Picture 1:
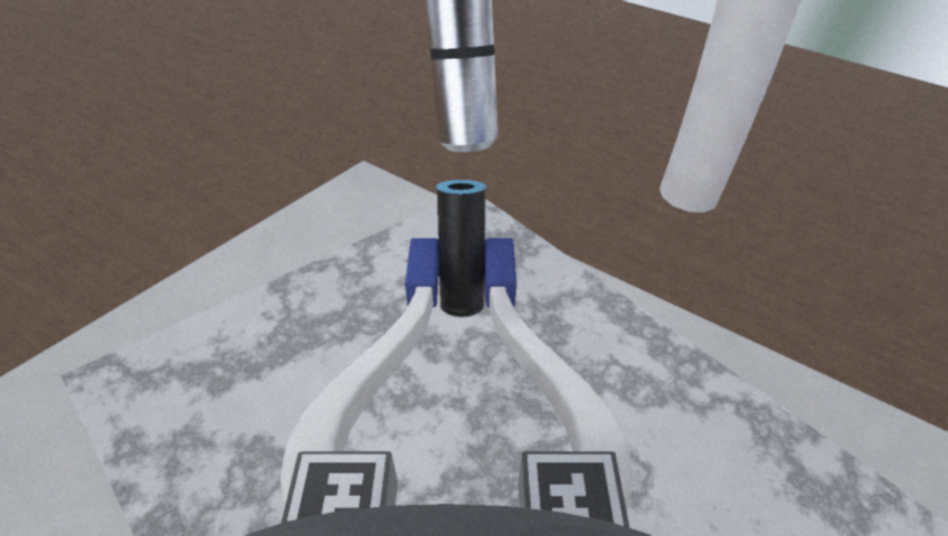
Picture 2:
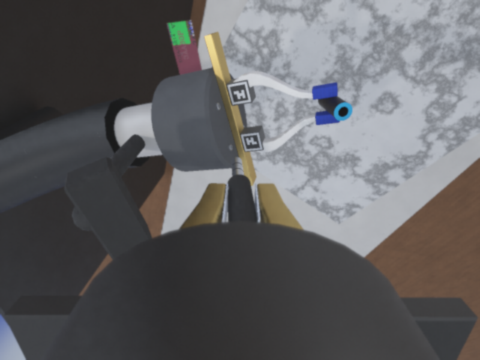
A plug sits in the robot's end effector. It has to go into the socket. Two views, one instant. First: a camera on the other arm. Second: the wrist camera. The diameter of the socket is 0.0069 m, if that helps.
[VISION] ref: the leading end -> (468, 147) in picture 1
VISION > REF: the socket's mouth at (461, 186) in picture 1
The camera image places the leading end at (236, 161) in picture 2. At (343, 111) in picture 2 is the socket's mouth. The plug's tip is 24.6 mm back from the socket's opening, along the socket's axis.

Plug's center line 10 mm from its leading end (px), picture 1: (461, 46)
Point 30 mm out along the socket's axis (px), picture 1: (459, 56)
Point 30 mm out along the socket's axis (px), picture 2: (364, 127)
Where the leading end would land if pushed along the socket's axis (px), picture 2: (234, 144)
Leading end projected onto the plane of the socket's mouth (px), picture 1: (469, 346)
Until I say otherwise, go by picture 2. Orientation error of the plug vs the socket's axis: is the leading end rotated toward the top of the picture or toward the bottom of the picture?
Down
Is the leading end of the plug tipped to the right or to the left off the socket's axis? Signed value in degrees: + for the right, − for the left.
1.3
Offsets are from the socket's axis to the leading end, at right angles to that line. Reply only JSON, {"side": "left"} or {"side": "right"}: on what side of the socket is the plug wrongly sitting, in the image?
{"side": "left"}
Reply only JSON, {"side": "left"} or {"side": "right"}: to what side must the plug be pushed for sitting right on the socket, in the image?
{"side": "right"}
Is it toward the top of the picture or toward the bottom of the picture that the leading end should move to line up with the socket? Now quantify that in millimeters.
20.9 mm up
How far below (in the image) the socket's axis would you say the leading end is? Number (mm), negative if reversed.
20.9
